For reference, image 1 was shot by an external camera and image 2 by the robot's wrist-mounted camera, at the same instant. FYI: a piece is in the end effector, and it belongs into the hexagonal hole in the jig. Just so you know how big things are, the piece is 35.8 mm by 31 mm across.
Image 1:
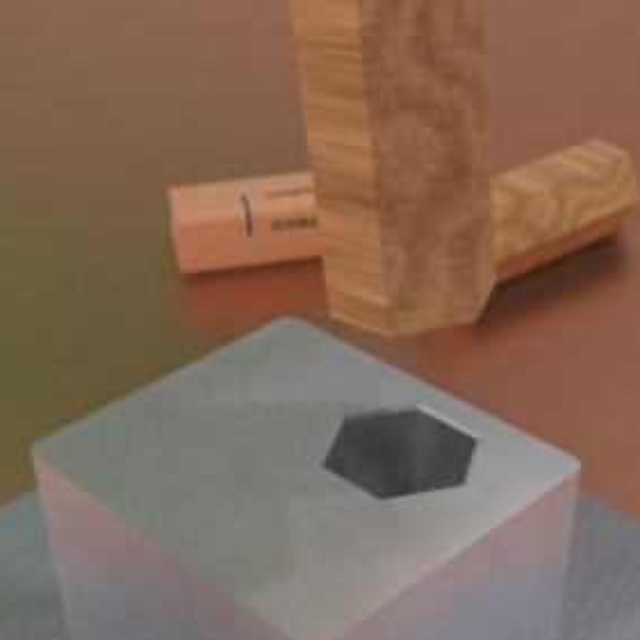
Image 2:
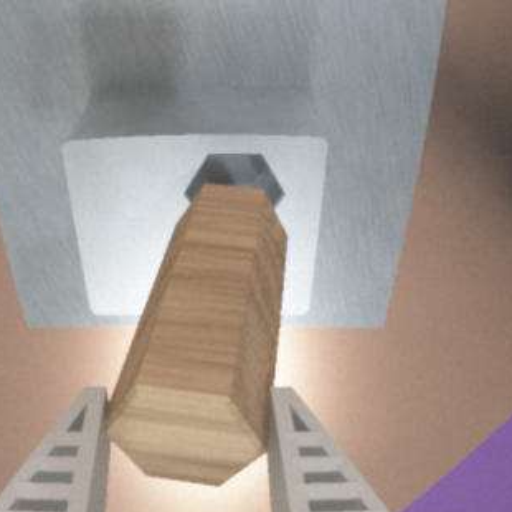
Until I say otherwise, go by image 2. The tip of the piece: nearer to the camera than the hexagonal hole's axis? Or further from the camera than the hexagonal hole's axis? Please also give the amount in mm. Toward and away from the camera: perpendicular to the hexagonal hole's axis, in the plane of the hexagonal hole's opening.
nearer, 5.3 mm
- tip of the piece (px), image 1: [414, 303]
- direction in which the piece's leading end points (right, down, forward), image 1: [0.14, 0.82, 0.55]
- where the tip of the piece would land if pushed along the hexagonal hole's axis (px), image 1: [410, 436]
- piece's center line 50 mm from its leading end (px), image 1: [392, 57]
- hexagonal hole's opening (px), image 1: [400, 449]
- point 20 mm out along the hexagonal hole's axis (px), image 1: [402, 372]
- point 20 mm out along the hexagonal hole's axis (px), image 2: [236, 220]
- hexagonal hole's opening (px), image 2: [234, 193]
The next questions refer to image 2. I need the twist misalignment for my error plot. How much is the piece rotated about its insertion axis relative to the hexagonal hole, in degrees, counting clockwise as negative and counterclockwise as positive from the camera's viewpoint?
-2°
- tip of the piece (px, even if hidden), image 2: [232, 227]
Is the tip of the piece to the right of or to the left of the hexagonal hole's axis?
left
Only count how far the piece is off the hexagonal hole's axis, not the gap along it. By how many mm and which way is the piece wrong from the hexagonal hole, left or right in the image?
1.5 mm left
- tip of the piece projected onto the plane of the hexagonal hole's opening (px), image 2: [229, 181]
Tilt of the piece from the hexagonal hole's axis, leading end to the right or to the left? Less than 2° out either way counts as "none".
right
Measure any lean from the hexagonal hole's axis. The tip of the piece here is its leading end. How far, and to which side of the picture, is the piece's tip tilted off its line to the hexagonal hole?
8° to the right
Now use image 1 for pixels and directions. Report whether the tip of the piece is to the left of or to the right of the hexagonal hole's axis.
right
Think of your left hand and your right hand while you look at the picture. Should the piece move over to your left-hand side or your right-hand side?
It should move over to the left-hand side.
